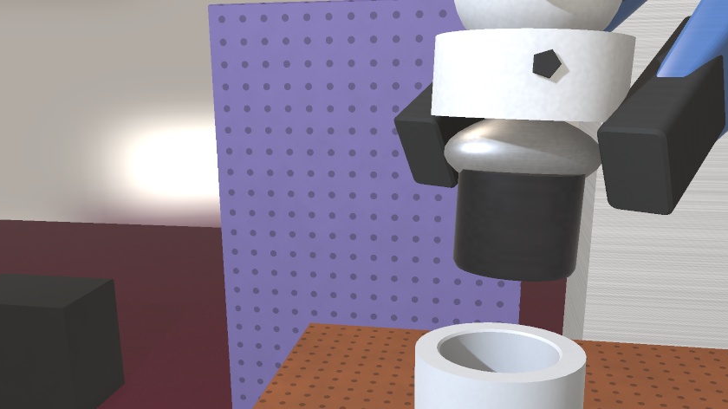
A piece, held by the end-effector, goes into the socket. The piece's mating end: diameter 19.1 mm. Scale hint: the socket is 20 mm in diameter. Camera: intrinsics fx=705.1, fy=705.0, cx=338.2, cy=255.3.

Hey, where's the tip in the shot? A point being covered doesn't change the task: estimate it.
[512, 267]
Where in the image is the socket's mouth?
[498, 349]
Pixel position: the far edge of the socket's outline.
[499, 330]
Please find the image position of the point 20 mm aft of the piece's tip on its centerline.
[523, 141]
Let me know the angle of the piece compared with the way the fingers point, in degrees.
58
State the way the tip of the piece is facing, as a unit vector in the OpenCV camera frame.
[-0.03, 0.98, 0.21]
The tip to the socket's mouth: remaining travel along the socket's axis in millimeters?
15.4 mm
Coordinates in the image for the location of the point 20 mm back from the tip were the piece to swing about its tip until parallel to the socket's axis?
[517, 141]
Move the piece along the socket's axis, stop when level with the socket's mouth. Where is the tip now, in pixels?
[509, 357]
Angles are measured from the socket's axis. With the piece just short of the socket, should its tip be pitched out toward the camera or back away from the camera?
Back away from the camera
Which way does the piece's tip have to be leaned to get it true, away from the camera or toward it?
Away
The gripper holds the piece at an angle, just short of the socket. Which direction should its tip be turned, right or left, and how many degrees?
Right, 3 degrees
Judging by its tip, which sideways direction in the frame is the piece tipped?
Left
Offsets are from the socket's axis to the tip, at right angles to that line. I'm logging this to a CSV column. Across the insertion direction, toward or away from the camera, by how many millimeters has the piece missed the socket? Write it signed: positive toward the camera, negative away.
3.6
